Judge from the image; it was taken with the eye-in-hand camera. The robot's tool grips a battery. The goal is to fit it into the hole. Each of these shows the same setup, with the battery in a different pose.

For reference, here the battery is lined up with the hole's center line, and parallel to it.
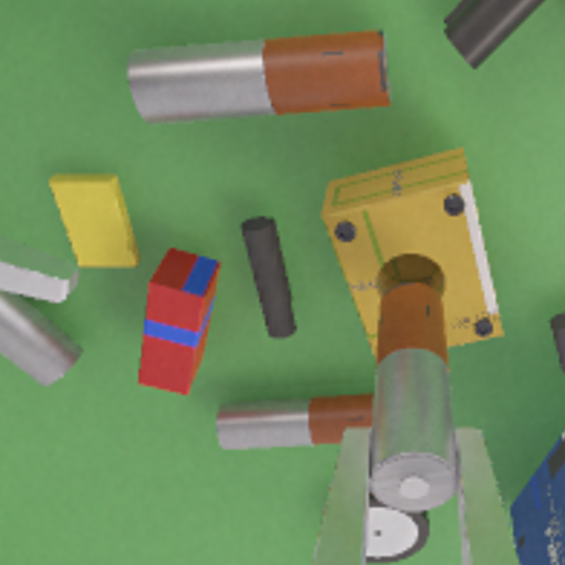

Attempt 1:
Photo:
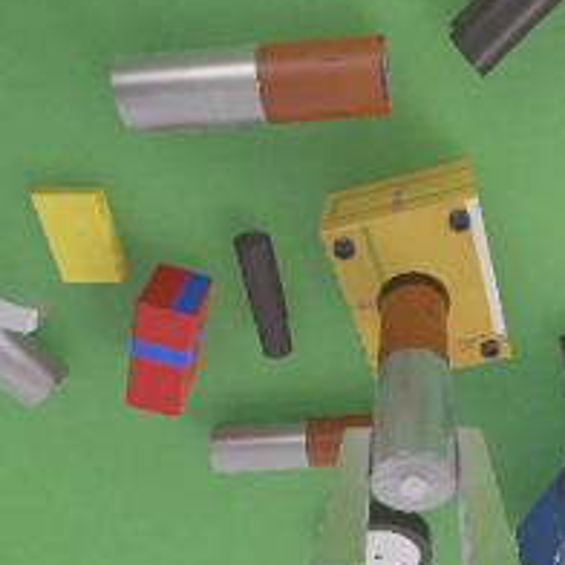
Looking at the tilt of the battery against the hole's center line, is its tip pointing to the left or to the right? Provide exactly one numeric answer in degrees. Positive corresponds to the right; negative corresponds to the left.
0
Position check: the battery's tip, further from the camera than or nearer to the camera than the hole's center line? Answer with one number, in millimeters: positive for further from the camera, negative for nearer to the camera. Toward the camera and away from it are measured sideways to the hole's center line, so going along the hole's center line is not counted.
2.0
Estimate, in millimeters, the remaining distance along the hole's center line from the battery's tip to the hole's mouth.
0.2 mm

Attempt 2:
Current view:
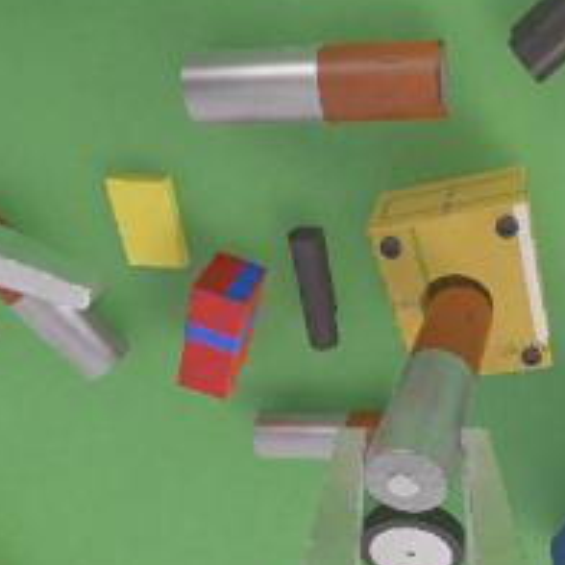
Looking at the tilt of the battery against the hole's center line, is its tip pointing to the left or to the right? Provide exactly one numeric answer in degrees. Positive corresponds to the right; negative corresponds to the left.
7
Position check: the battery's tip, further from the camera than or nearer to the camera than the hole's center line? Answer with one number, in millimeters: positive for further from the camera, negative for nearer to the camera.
0.9
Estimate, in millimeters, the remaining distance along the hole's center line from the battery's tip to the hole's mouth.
1.8 mm

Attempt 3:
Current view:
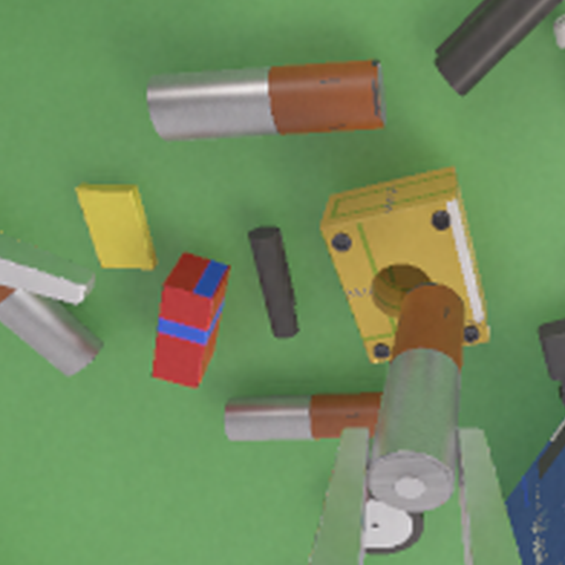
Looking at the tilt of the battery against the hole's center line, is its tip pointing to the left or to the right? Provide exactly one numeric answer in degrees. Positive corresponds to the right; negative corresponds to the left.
3
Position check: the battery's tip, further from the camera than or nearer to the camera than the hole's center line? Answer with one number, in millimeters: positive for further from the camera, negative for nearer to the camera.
-10.1
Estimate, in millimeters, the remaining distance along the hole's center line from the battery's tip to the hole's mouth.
24.6 mm
